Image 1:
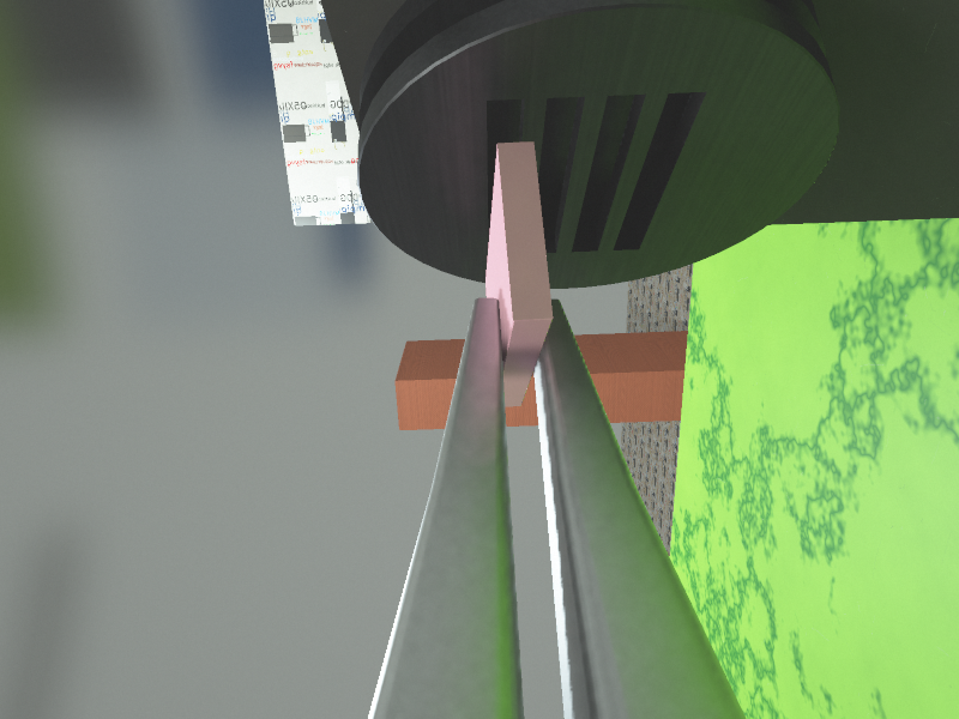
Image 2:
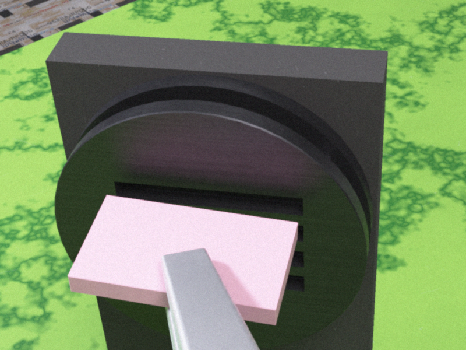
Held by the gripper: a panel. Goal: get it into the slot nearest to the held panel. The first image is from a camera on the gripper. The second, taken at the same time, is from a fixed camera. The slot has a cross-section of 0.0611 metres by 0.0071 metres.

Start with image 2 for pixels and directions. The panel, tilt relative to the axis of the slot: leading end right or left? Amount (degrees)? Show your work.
Leading end at (201, 216)
10 mm back along its center line: (192, 238)
If it were straight, that would be at (193, 237)
The difference has a component of 0.3 px left
At about 3.31 px/mm, that's 0.3 / 3.31 = 0.1 mm
Its back end leans asin(0.1 / 10) = 1° that way, so its leading end points right
=> 1° right
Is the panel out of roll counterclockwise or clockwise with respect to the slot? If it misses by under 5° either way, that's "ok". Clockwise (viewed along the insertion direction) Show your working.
Across its leading end, its midline runs from (108, 202) to (297, 230)
Matched to the slot, that would run from (108, 205) to (297, 227)
So it's rolled about 3° clockwise
=> ok
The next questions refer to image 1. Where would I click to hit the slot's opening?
(503, 191)
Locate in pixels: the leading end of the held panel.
(504, 224)
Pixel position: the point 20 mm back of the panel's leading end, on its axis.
(512, 306)
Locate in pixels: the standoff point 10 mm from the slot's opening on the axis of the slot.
(505, 230)
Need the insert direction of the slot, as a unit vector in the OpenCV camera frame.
[-0.03, -0.94, 0.33]
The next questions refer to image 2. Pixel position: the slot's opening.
(207, 198)
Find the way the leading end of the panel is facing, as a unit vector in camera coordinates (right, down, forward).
[0.22, -0.65, 0.72]
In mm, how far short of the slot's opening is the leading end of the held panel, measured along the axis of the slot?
8.5 mm
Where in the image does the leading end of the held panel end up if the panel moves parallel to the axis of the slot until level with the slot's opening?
(207, 198)
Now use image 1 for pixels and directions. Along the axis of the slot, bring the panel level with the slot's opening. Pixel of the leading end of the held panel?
(503, 191)
